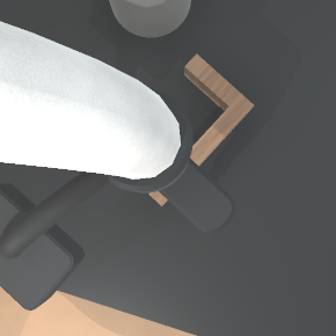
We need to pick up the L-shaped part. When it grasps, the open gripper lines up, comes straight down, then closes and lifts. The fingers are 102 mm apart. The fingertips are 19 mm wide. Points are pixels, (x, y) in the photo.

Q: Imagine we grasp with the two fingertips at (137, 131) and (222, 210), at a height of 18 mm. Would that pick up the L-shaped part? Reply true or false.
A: true
